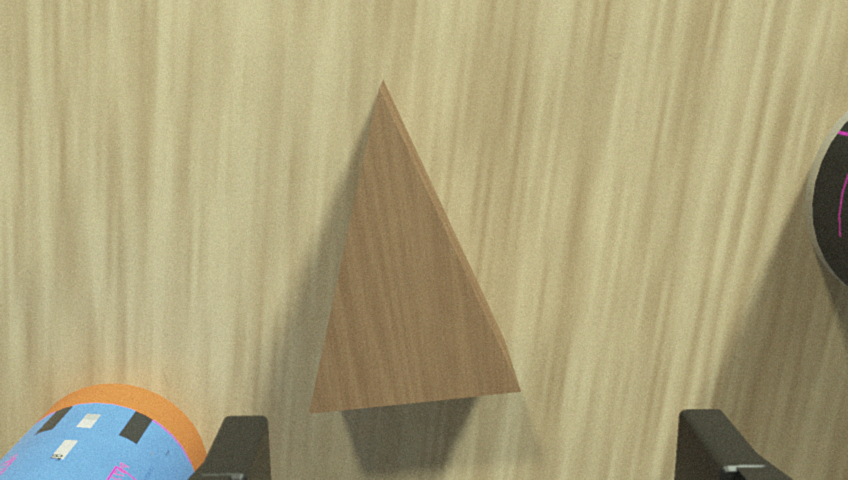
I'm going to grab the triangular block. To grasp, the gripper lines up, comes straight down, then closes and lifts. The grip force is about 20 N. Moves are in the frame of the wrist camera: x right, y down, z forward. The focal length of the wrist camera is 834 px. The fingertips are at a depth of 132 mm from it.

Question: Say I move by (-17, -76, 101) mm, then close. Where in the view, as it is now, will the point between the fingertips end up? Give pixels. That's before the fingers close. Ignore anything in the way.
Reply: (391, 96)

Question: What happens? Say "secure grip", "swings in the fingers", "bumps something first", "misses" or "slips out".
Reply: secure grip

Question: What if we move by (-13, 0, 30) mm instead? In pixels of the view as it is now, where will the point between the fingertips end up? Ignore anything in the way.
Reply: (399, 425)

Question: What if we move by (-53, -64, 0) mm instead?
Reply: (137, 64)
